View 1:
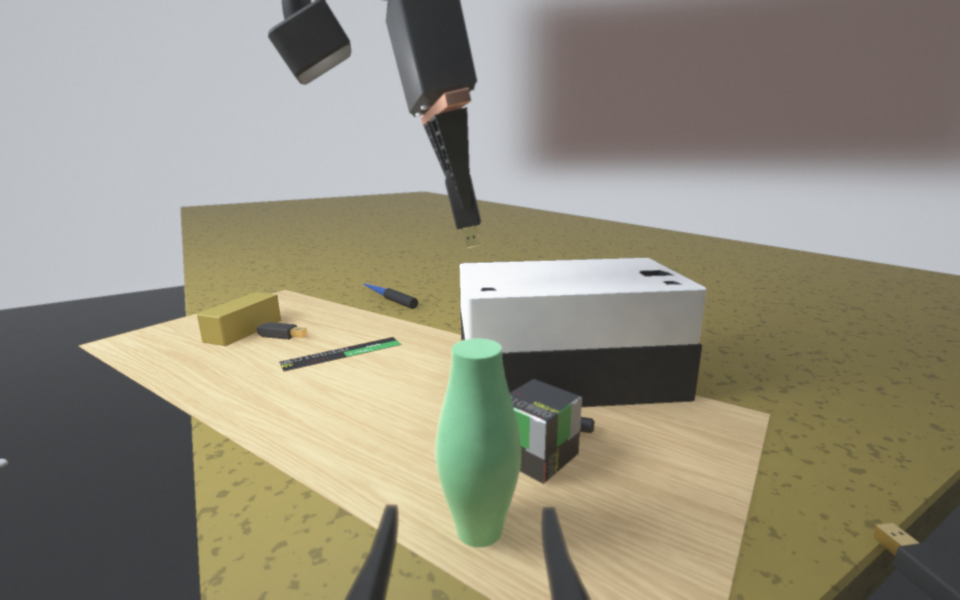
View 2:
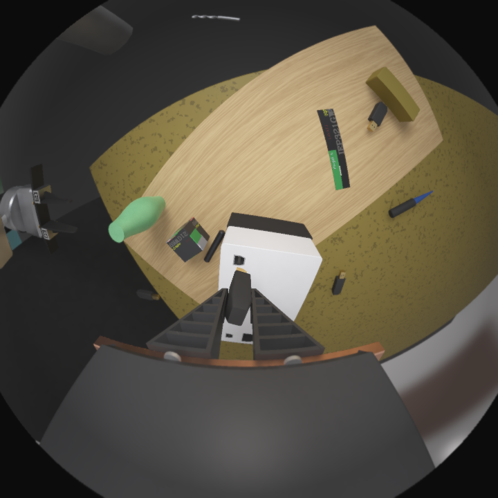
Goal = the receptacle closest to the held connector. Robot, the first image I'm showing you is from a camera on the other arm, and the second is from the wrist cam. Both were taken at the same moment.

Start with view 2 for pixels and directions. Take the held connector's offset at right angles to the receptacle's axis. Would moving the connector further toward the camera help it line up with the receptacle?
No
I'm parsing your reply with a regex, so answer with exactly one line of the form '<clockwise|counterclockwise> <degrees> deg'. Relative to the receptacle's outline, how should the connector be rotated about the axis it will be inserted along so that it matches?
counterclockwise 10 deg
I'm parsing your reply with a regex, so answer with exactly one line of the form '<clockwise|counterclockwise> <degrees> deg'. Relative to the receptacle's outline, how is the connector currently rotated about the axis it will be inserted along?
clockwise 10 deg
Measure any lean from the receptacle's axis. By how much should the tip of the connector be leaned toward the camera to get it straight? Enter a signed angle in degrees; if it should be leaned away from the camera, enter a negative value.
12°
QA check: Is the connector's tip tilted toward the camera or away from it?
The tip is tilted 12° away from the camera.
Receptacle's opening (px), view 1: [488, 289]
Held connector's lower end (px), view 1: [473, 245]
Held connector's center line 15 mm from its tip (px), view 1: [468, 221]
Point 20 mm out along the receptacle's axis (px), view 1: [487, 257]
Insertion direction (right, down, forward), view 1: [0.02, 0.95, 0.30]
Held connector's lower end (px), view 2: [240, 273]
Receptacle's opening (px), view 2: [239, 260]
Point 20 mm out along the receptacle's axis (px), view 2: [237, 275]
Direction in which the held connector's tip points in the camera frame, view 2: [-0.01, -0.31, 0.95]
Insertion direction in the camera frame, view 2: [0.03, -0.50, 0.86]
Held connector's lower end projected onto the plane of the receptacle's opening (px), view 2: [242, 252]
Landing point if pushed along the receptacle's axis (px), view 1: [474, 288]
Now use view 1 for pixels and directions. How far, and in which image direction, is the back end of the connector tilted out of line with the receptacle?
12° to the left
